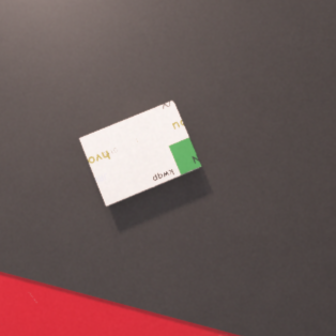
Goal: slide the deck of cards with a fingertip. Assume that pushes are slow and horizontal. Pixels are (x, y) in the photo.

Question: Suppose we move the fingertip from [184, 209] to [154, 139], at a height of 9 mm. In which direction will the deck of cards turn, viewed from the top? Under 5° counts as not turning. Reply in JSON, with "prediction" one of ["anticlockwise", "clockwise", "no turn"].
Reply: {"prediction": "anticlockwise"}
